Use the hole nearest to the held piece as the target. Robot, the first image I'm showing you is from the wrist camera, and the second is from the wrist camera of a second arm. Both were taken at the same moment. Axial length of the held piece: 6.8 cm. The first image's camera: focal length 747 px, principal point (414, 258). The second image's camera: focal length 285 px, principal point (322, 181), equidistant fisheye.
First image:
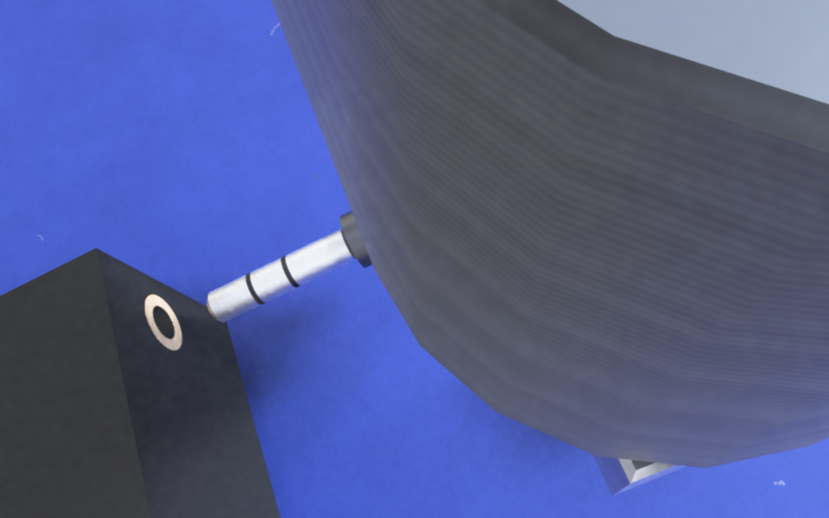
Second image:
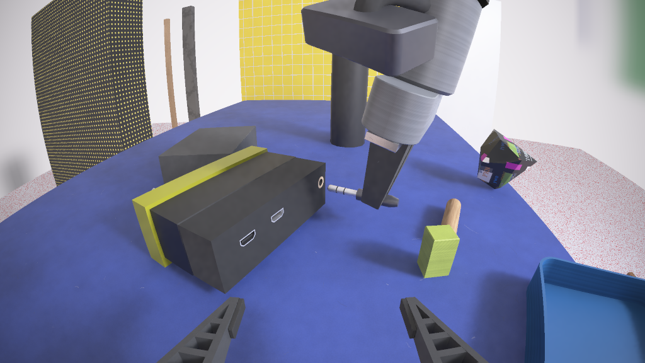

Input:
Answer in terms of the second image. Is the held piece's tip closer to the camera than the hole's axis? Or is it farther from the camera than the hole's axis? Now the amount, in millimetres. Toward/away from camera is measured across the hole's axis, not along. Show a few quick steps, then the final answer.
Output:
The second image: leading end at (328, 187), hole at (320, 182)
The first image: leading end at (213, 309), hole at (163, 322)
Let g be the gap along the axis, d the offset away from the second image's camera, and s the offset downward in the second image
s ≈ 3.4 mm
In the second image it looks 8.3 mm out along the axis: 0.9 g + 0.43 d = 8.3
In the first image it looks 1.8 mm across the axis (down is positive): -0.56 d + 0.83 s = 1.8
Solving: g = 8.4 mm, d = 1.8 mm
Answer: 1.8 mm farther
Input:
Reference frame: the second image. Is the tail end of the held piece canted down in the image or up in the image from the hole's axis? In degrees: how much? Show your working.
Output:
Leading end at (328, 187)
50 mm back along its center line: (378, 198)
If it were straight, that would be at (378, 198)
The difference has a component of 0.0 px down in the image
At about 1.12 px/mm, that's 0.0 / 1.12 = 0.0 mm
Its tail end leans asin(0.0 / 50) = 0° that way
Answer: 0°
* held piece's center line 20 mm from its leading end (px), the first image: (305, 264)
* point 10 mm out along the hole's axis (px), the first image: (210, 300)
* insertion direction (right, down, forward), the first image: [-0.90, 0.42, 0.11]
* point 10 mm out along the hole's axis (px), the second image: (330, 184)
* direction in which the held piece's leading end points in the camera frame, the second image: [-0.89, -0.19, 0.42]
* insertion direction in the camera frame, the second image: [-0.89, -0.19, 0.42]
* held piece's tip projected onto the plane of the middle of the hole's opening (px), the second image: (320, 185)
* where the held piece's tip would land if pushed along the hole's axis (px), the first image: (175, 327)
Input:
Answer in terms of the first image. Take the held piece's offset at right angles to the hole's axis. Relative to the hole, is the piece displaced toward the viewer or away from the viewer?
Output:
Away from the viewer
